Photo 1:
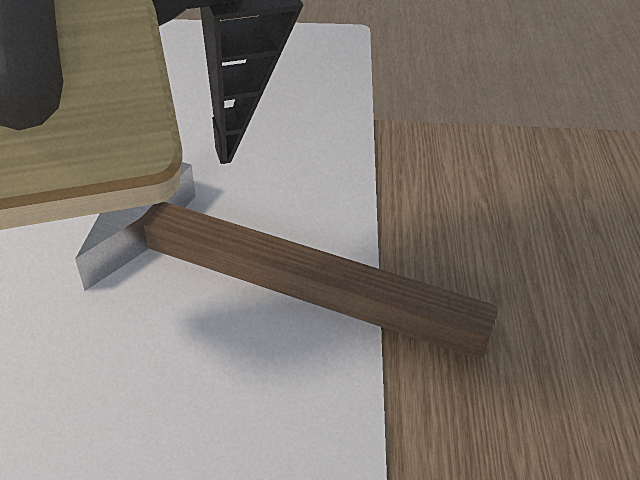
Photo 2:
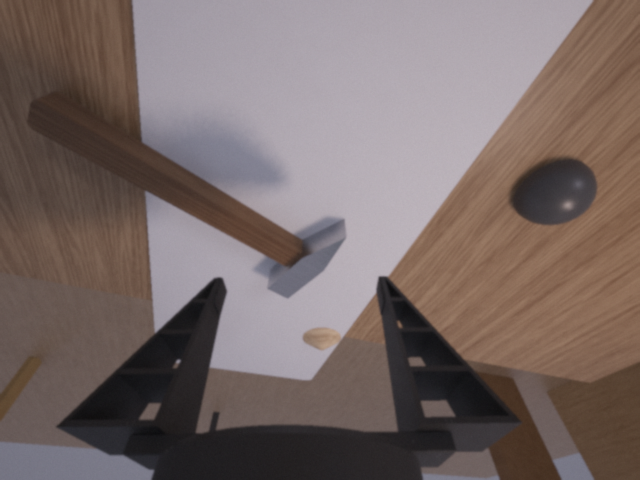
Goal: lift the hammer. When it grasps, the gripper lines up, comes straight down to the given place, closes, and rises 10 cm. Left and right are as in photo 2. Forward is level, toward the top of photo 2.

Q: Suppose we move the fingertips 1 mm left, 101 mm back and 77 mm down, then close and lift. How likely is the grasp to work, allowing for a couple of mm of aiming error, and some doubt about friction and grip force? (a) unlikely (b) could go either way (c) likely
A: a
